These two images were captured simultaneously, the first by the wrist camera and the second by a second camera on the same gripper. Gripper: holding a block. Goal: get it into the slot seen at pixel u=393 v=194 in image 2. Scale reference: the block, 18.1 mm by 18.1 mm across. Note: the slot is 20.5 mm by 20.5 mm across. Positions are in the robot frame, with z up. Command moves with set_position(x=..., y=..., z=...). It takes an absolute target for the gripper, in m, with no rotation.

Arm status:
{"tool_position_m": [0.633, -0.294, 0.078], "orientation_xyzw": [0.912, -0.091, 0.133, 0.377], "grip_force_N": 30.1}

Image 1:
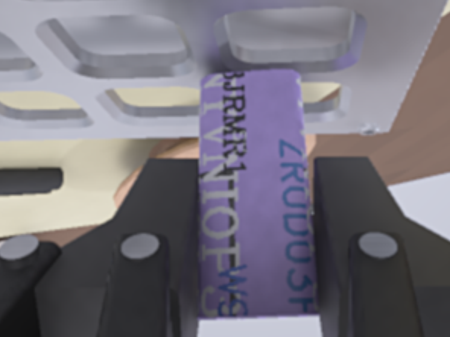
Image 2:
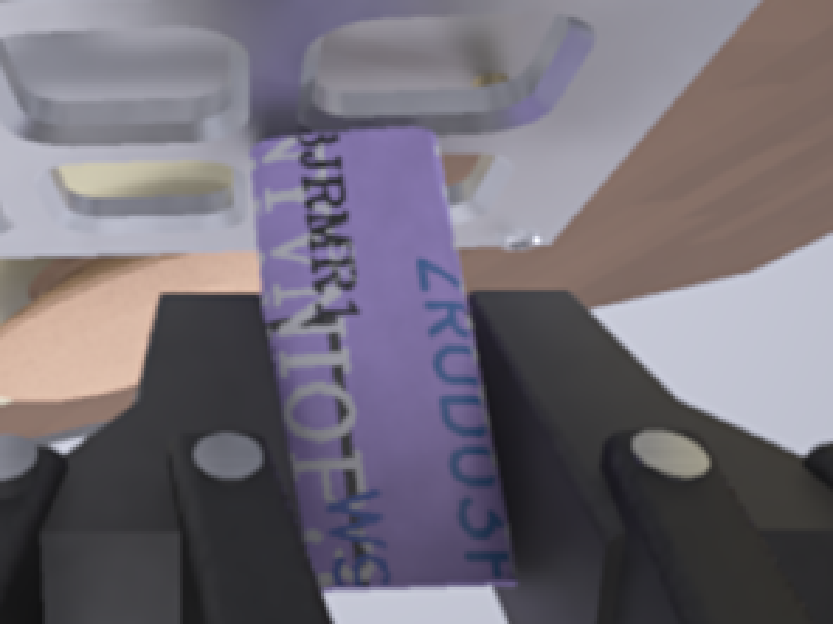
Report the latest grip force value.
30.1 N

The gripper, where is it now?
[0.633, -0.294, 0.078]
